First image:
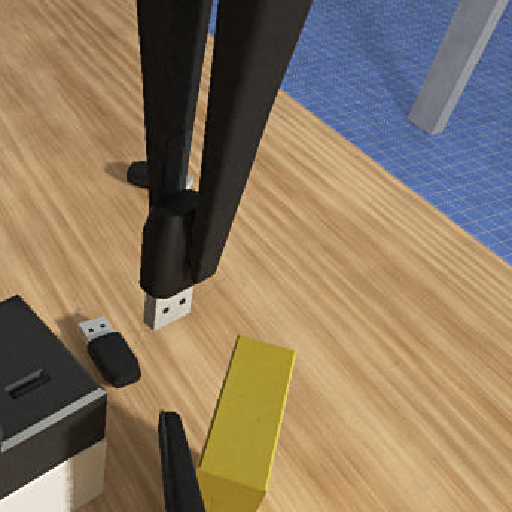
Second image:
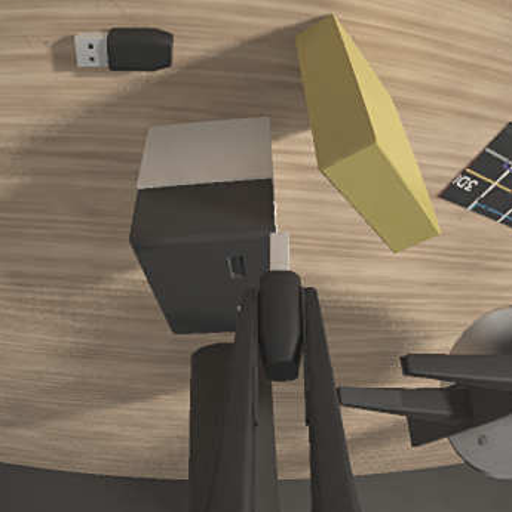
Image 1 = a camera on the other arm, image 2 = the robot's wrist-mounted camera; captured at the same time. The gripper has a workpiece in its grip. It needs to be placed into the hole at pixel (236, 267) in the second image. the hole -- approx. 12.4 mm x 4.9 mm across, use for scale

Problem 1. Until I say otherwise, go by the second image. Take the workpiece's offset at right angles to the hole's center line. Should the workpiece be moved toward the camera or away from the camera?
away from the camera
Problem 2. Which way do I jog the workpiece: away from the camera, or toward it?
away
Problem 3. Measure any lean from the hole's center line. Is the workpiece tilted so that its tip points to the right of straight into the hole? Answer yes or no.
yes
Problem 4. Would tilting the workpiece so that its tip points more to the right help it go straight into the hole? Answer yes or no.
no
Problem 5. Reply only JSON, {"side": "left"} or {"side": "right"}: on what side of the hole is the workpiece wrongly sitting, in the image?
{"side": "right"}
